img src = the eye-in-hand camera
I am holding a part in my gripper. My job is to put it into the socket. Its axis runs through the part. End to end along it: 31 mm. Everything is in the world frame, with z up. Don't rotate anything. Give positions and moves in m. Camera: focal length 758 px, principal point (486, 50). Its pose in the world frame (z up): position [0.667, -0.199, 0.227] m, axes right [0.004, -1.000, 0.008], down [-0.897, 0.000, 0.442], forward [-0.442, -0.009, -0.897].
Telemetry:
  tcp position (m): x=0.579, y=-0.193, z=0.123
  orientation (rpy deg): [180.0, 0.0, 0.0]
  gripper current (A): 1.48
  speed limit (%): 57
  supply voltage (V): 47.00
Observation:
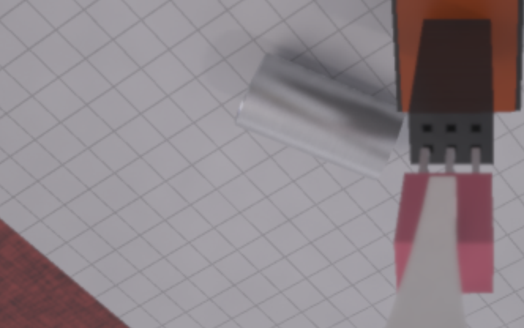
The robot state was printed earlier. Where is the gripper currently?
x=0.579, y=-0.193, z=0.123
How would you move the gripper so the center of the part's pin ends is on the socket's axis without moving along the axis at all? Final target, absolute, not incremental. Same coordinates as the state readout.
x=0.579, y=-0.193, z=0.123
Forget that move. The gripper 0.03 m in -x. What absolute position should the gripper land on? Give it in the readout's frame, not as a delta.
x=0.549, y=-0.193, z=0.123
